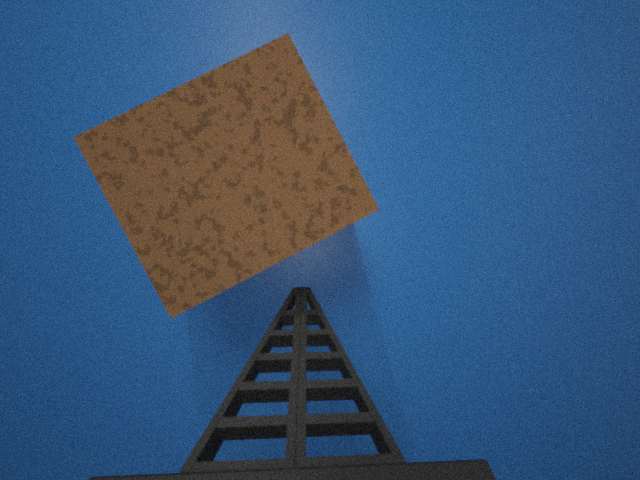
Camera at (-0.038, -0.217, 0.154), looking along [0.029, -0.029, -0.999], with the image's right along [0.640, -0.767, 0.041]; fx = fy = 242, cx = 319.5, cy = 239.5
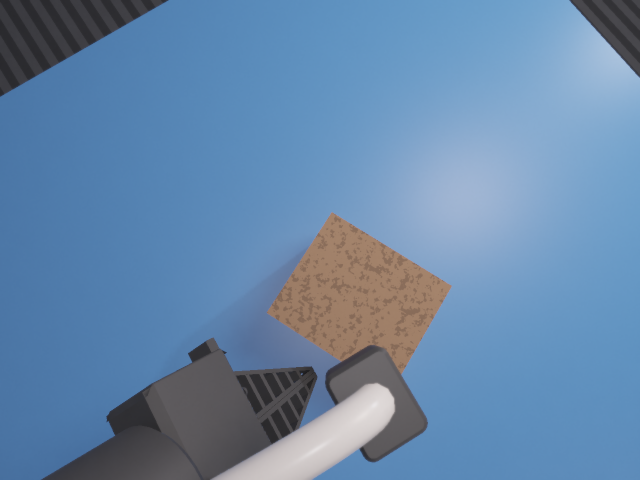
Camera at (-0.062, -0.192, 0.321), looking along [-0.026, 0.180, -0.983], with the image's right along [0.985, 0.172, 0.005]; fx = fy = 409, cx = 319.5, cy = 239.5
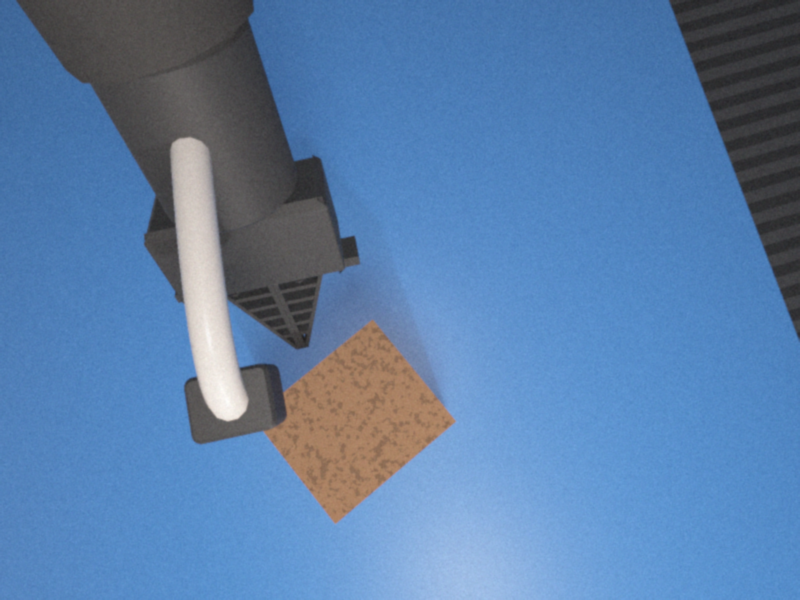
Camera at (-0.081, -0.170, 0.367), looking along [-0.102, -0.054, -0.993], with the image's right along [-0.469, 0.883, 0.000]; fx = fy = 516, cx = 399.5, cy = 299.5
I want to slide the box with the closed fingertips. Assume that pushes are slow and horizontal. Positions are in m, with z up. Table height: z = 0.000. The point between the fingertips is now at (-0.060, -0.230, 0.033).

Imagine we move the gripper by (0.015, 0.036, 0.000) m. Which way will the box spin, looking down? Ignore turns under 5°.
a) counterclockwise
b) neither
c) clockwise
b

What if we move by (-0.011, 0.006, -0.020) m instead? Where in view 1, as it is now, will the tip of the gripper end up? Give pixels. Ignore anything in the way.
(283, 292)

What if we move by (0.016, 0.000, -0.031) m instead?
(319, 261)

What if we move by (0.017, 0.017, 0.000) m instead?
(297, 244)

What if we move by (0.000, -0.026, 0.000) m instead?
(341, 324)

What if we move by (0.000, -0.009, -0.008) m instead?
(315, 300)

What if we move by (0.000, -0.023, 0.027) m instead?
(344, 343)

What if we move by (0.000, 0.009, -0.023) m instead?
(291, 274)

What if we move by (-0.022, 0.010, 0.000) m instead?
(257, 314)
